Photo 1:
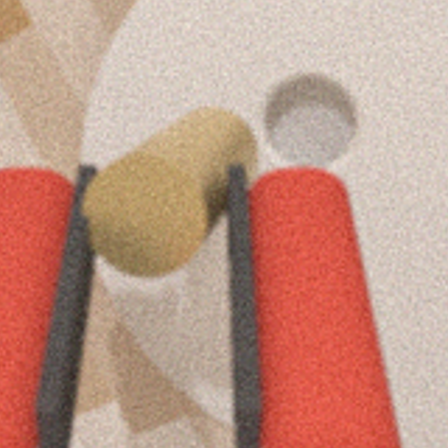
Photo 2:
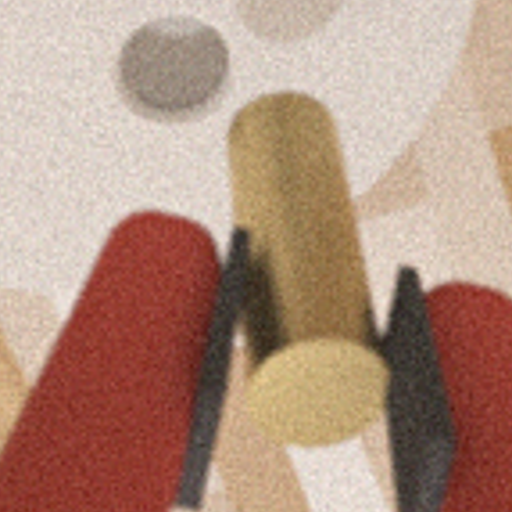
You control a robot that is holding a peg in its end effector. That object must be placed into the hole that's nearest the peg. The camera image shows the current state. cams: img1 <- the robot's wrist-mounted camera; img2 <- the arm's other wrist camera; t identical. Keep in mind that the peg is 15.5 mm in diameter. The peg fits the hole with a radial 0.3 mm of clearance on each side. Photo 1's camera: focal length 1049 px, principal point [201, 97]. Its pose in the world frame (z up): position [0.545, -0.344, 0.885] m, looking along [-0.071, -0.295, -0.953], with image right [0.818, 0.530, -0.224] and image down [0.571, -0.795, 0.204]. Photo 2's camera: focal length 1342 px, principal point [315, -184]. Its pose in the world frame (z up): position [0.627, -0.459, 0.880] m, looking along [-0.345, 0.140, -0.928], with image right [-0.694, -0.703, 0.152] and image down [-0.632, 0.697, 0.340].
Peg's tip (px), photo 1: [211, 154]
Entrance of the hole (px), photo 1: [308, 124]
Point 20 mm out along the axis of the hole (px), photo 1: [292, 154]
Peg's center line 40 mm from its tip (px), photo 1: [150, 210]
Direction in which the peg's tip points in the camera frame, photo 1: [0.20, -0.12, 0.97]
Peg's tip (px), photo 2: [282, 138]
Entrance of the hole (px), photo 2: [175, 67]
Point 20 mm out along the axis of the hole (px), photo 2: [184, 146]
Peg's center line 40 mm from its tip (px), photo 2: [315, 371]
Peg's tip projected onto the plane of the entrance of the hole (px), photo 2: [266, 69]
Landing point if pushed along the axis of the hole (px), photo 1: [233, 128]
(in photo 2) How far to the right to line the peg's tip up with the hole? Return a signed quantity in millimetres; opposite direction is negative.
-13
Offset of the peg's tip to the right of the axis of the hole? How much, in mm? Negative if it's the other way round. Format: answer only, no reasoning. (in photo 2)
13
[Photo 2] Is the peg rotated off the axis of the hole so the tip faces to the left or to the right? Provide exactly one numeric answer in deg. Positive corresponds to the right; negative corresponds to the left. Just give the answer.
3
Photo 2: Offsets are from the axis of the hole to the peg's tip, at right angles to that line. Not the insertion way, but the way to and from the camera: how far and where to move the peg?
3 mm closer to the camera
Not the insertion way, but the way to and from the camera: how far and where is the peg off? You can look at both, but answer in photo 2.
3 mm too far from the camera
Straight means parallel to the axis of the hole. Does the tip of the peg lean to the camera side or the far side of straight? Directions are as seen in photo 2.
It leans to the camera side, by 4°.
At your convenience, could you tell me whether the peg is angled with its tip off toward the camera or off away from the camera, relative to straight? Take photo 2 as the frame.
Toward
